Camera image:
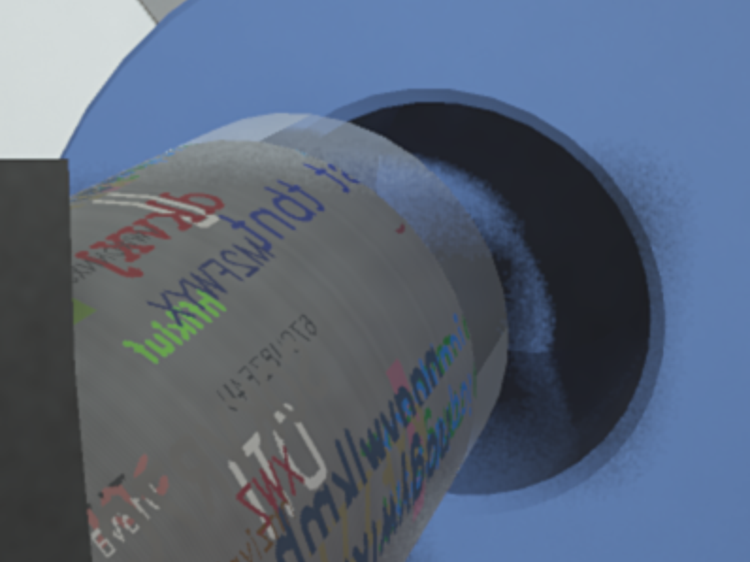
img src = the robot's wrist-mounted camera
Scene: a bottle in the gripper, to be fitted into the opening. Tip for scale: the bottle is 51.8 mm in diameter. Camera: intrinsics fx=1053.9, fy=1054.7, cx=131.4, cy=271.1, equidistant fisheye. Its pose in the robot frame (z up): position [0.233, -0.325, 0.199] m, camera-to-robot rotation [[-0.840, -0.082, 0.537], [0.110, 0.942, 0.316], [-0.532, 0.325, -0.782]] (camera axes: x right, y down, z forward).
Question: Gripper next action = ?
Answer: Move the bottle 14.5 mm right. Then slide it straight in.
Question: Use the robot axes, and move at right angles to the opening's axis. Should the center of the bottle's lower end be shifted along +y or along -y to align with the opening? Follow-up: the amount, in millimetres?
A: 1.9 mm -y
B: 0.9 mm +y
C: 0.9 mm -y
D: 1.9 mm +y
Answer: D
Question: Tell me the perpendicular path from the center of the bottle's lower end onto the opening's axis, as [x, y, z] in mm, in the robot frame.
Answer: [-14.4, 1.9, 0.0]
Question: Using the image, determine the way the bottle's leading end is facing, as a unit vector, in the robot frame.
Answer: [0.00, 0.00, -1.00]
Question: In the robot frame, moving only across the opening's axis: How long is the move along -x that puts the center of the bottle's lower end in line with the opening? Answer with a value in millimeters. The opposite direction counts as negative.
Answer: 14.4
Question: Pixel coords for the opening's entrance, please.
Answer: [437, 316]
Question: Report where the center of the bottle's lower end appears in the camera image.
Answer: [311, 312]
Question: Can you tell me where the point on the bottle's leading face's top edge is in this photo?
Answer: [323, 128]
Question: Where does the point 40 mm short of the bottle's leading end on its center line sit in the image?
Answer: [145, 461]
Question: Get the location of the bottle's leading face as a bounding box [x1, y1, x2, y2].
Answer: [150, 126, 495, 478]
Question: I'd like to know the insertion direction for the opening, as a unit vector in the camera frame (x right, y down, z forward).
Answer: [0.53, -0.32, 0.78]
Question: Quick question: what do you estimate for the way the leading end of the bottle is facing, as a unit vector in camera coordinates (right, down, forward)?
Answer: [0.53, -0.32, 0.78]
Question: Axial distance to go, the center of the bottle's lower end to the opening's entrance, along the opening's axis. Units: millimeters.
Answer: 7.4 mm
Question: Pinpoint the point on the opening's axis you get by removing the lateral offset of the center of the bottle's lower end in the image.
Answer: [420, 338]
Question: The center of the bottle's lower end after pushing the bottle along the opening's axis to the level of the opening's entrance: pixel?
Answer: [333, 292]
